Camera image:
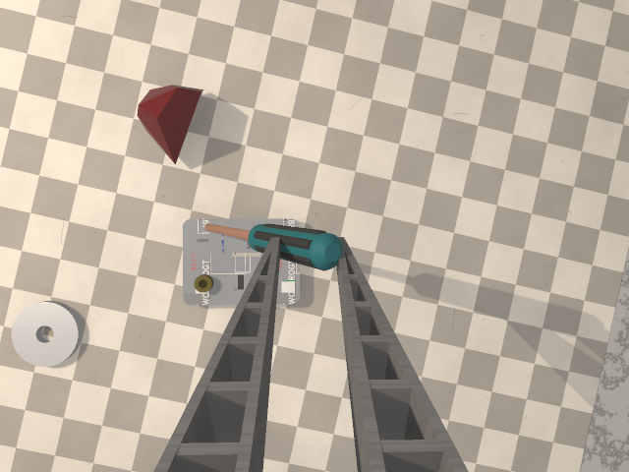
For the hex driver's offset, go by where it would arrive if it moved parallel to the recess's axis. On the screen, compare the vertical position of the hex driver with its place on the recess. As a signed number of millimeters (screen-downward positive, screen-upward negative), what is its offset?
-34.6 mm
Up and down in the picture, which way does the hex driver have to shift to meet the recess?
Down
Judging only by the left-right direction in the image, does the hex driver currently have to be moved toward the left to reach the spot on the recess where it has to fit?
Yes
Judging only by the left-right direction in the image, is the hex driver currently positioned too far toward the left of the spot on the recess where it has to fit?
No
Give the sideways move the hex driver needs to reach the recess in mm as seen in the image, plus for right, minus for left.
-3.6 mm
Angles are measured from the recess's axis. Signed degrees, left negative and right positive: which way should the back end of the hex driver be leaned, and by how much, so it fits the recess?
-28°
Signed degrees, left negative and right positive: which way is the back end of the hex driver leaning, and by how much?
+28°
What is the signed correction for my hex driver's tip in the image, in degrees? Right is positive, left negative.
28°
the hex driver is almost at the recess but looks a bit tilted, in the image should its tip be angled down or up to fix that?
its tip should be angled down.
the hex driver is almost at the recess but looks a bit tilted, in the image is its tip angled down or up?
its tip is angled up.
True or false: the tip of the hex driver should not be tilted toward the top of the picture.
True
